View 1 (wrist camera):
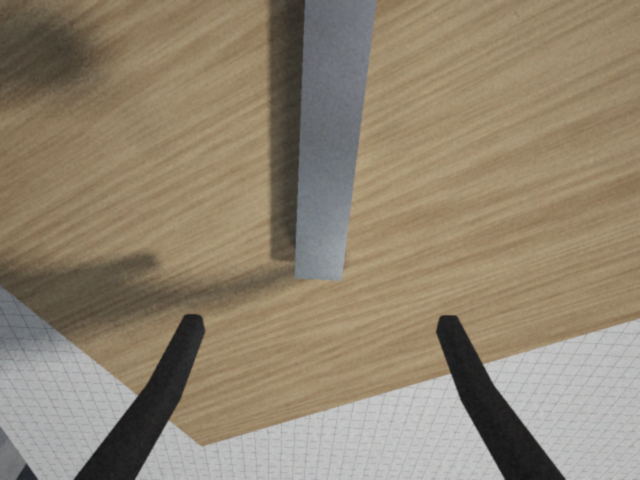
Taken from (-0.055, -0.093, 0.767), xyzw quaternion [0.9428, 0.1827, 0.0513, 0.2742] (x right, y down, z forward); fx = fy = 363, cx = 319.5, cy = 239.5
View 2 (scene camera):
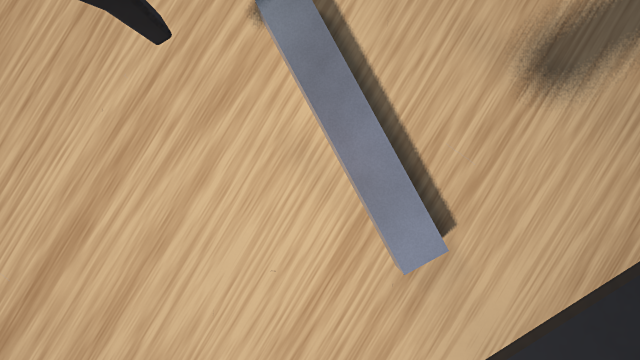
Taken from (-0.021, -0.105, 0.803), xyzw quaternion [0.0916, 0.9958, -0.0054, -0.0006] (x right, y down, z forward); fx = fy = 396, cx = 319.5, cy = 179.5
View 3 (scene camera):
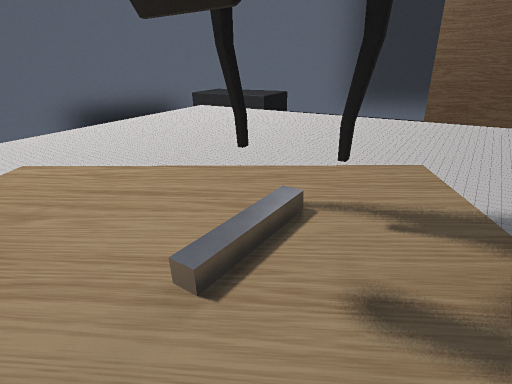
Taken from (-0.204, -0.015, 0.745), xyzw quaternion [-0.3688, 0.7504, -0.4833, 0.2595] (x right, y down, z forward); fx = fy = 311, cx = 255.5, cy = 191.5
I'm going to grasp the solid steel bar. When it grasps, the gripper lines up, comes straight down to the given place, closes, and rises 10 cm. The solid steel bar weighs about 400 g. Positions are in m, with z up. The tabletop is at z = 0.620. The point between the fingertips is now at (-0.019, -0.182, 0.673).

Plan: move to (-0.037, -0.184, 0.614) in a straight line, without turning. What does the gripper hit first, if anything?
The table
